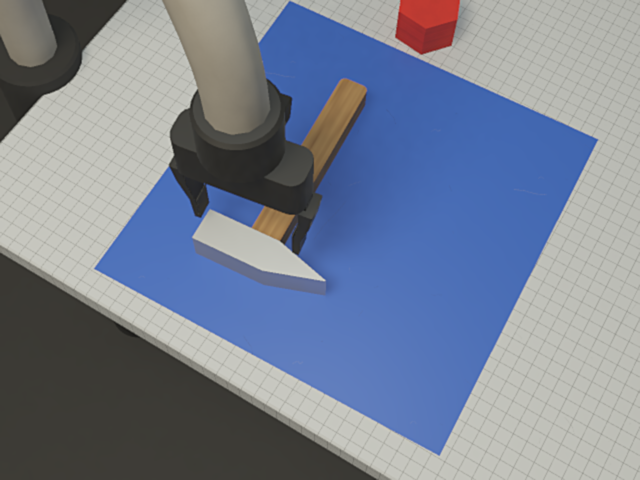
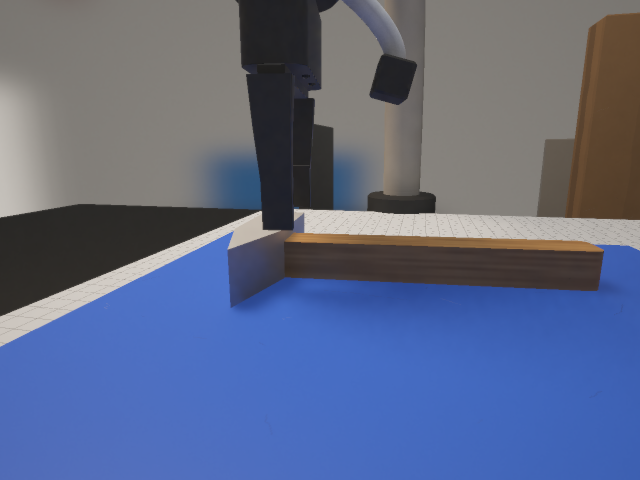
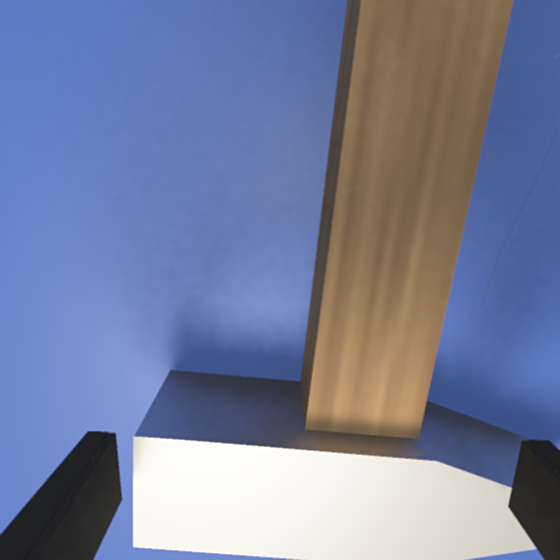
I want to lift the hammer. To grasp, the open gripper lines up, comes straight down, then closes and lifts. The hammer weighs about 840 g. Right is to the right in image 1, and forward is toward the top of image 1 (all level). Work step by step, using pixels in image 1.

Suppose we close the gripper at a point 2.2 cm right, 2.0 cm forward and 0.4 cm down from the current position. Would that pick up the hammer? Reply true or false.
Open fingertips: [231, 193] and [321, 226]
Their height above the table: 3.2 cm
Way in: clear.
Between the pads: nothing. They close 0.8 cm short of it.
Answer: false
